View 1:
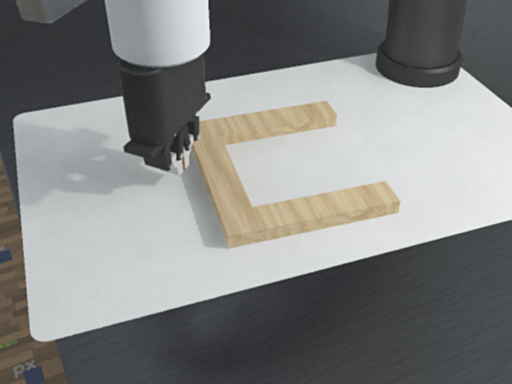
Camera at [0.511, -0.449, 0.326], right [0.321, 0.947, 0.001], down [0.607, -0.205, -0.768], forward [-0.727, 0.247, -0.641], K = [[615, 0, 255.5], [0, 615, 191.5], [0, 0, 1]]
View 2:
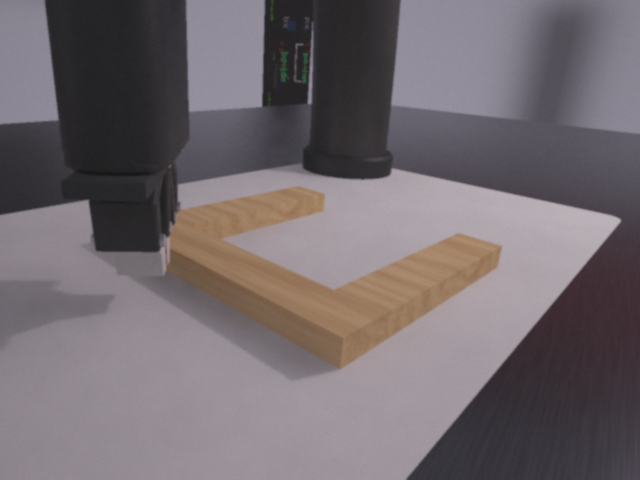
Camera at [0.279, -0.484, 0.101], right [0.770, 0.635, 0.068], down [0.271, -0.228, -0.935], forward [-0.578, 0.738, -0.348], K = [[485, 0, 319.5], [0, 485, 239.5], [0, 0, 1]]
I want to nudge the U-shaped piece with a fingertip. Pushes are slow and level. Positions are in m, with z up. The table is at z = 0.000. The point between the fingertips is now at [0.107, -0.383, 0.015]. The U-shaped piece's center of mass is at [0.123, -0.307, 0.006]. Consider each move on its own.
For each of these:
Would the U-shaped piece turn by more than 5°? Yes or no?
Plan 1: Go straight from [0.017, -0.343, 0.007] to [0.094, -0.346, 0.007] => Yes
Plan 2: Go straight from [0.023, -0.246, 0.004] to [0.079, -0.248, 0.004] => Yes
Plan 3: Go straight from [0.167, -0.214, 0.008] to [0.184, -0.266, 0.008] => Yes
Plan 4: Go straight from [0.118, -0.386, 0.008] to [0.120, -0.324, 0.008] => No
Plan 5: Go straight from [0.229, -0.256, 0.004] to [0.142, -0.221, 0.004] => Yes
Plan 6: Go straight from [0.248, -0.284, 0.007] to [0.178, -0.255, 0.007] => Yes
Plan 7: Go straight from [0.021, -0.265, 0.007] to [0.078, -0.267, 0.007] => Yes
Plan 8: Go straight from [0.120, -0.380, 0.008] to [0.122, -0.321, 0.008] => No
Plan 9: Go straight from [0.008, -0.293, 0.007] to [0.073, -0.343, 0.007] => Yes
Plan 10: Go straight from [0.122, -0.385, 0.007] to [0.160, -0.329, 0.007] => Yes
